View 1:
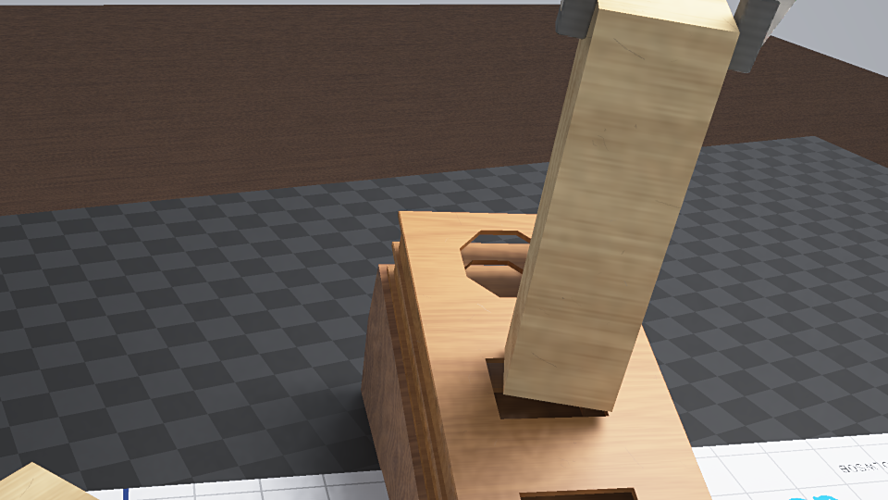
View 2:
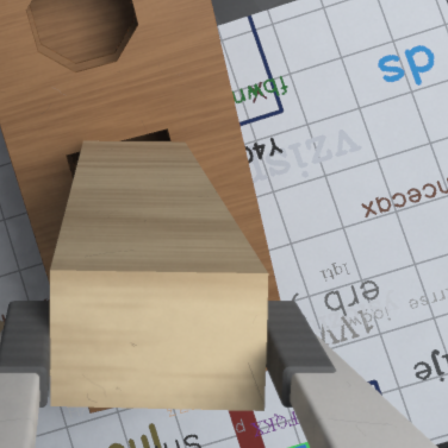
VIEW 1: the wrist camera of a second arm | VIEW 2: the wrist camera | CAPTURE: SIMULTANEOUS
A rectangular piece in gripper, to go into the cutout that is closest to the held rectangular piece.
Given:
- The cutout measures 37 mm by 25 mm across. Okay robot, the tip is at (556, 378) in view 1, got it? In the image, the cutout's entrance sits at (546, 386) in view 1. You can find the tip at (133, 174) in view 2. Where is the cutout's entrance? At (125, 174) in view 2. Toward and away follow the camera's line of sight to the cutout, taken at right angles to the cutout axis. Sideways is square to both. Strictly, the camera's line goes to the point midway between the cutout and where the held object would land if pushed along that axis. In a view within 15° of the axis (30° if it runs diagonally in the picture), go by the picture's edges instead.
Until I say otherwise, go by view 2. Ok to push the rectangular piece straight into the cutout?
Not yet. Swing the rectangular piece's tail end 8 deg to the far side, pivoting on its tip. Turn it 15 deg counterclockwise, as seen from its tail end. Shift the rectangular piece 2.9 mm left and 0.8 mm to the far side. Then push it straight in.

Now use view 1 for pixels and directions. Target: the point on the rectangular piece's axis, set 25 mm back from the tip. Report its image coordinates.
(573, 319)

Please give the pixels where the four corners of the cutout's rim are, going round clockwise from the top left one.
(484, 358), (588, 356), (609, 416), (500, 419)

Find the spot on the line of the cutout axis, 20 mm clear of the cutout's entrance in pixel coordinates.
(562, 347)

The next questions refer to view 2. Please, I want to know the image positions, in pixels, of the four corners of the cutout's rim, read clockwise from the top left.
(65, 155), (167, 128), (184, 193), (84, 219)

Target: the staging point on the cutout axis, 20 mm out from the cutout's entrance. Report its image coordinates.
(129, 195)

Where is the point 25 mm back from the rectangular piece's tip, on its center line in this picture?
(136, 191)

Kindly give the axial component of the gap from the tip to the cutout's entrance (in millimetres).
3.5

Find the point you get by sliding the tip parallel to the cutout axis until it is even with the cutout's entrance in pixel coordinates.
(133, 170)

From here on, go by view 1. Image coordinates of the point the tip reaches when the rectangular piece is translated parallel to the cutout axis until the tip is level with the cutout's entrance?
(554, 385)
